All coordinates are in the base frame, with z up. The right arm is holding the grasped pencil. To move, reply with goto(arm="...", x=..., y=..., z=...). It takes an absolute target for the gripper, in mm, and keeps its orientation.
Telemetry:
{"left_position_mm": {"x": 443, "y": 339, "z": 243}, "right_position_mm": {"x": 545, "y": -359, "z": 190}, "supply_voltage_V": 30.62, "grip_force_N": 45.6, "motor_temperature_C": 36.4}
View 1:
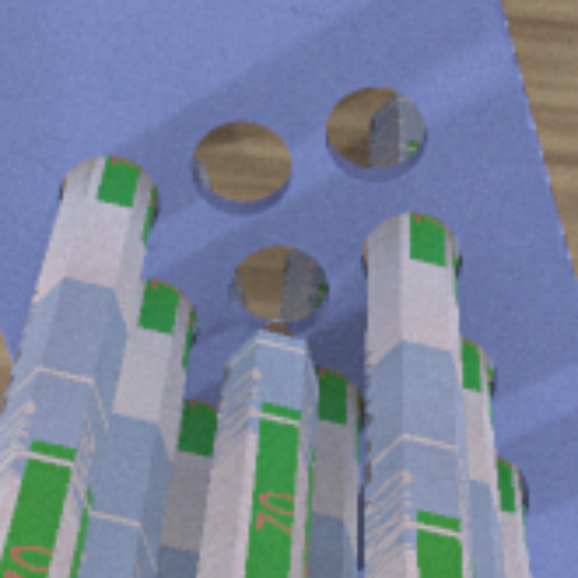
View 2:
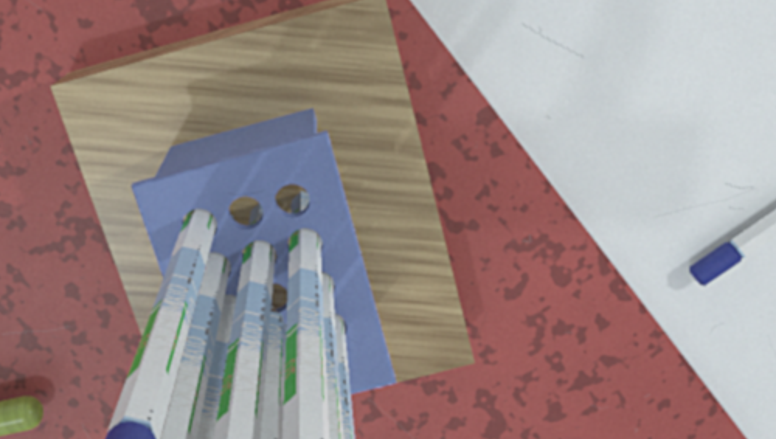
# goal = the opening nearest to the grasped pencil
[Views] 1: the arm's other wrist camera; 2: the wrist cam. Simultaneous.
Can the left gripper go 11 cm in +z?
goto(arm="left", x=443, y=339, z=353)
